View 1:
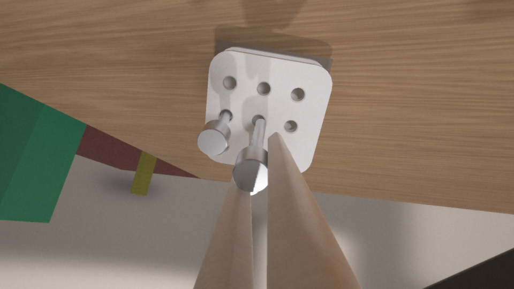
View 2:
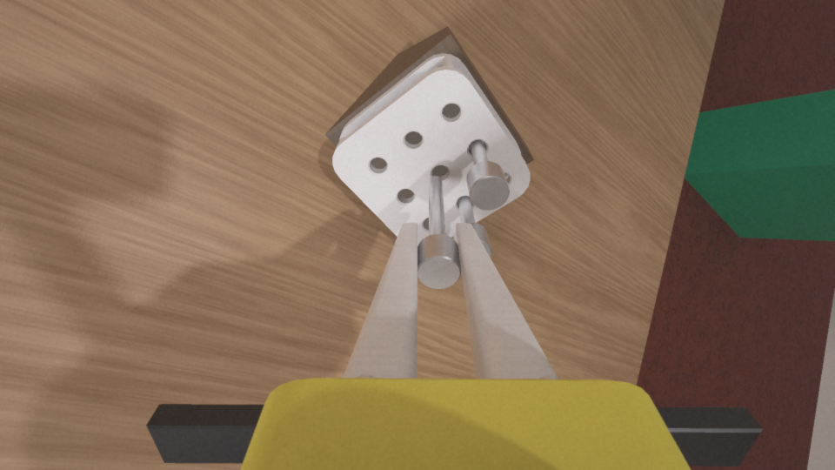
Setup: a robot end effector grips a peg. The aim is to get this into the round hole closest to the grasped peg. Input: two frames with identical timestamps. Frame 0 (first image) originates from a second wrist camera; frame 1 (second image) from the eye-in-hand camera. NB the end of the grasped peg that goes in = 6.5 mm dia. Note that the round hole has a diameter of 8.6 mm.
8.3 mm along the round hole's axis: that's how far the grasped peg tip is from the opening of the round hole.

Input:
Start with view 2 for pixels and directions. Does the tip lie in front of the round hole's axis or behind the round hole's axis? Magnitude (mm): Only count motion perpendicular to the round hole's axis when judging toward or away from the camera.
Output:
in front, 0.5 mm
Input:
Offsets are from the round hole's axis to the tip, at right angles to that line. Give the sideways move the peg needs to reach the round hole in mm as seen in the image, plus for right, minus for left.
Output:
+2.7 mm
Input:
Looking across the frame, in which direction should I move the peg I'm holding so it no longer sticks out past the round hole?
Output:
To the right.
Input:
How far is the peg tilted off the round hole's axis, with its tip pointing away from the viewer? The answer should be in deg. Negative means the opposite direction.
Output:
-1.1
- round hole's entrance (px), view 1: (258, 121)
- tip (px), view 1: (260, 123)
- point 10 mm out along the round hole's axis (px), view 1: (257, 127)
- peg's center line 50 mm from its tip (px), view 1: (254, 160)
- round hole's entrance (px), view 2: (440, 173)
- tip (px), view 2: (435, 181)
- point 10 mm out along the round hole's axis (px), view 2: (441, 183)
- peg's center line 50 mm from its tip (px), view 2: (437, 248)
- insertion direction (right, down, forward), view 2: [0.00, -0.59, 0.81]
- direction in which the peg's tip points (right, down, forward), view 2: [0.01, -0.60, 0.80]
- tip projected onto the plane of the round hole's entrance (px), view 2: (434, 173)
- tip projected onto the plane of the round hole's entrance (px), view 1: (261, 119)
